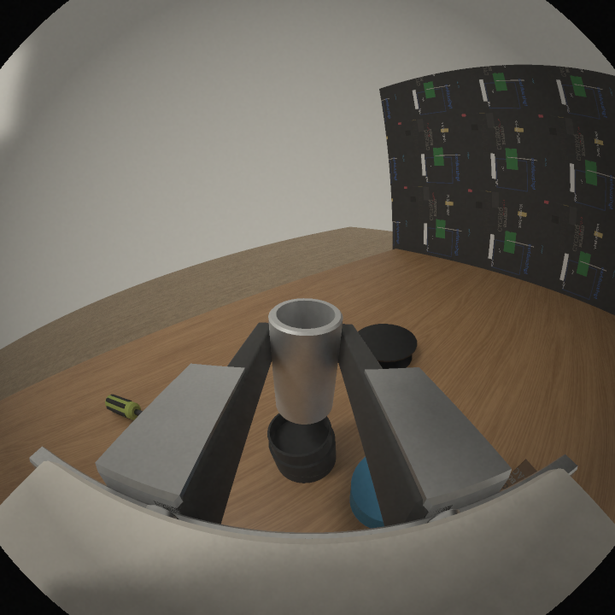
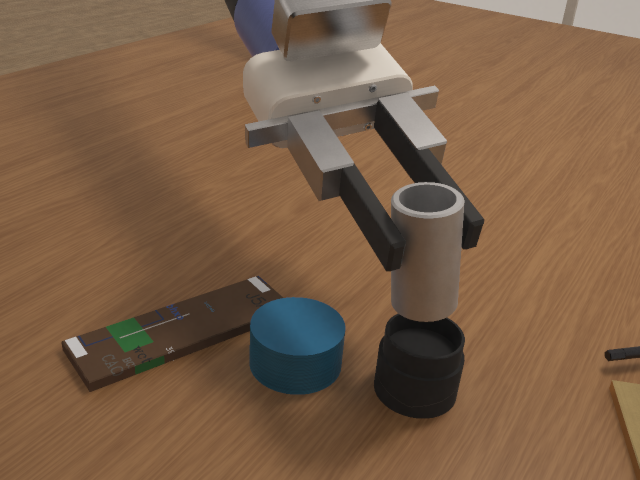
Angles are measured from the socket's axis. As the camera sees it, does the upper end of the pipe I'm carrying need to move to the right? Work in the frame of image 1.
No
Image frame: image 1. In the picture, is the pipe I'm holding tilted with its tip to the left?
Yes
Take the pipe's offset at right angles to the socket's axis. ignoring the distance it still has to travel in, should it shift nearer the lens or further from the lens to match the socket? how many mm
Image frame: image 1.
nearer the lens, 1.9 mm
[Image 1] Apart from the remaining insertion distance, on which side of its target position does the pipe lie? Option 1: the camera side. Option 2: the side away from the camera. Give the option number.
2
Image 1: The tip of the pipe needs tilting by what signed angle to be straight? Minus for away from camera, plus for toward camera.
+2.1°
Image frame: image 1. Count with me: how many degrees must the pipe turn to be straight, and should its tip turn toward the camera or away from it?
2.1 degrees, toward the camera.
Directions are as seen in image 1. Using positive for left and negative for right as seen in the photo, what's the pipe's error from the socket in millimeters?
-6.8 mm
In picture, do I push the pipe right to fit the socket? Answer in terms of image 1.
No
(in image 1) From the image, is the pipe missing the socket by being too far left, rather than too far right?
No
